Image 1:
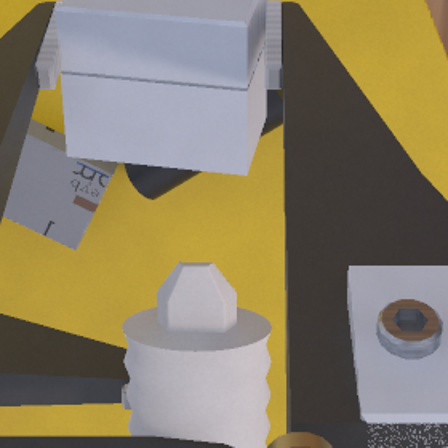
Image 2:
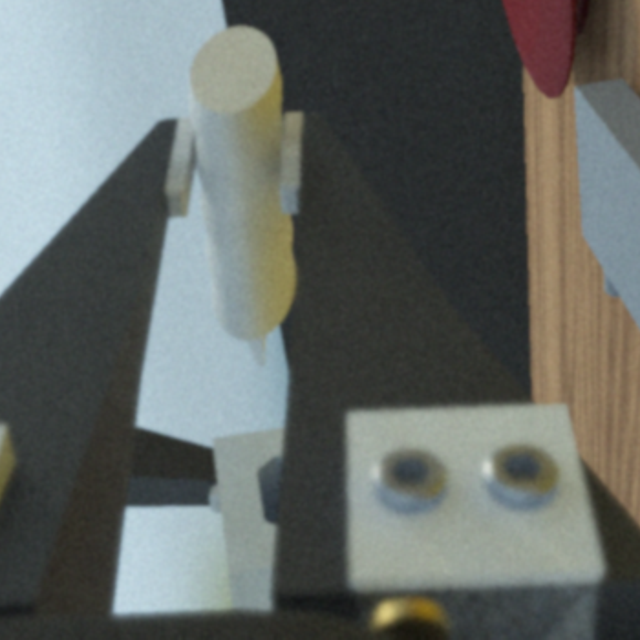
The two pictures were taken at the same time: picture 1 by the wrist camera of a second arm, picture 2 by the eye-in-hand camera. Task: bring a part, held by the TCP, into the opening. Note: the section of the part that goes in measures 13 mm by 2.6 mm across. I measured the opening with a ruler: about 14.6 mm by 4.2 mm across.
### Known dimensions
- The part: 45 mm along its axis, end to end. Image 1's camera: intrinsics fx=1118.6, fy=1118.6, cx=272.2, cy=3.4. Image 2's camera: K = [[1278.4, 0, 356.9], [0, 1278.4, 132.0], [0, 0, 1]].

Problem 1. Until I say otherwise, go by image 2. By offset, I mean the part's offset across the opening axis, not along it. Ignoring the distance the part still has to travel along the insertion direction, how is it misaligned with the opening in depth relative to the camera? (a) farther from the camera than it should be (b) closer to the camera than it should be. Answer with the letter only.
a
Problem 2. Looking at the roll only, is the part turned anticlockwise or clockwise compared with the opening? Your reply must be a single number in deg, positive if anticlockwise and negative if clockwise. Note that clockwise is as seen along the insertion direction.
-9
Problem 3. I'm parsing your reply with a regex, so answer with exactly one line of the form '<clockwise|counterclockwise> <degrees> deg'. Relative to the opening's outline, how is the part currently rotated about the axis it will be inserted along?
clockwise 9 deg
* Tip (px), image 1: (195, 264)
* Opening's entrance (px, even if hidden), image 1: (169, 136)
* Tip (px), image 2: (260, 354)
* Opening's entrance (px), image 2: (274, 493)
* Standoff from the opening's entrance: 23.5 mm
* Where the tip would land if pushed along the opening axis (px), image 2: (271, 475)
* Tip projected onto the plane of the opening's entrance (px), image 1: (192, 138)
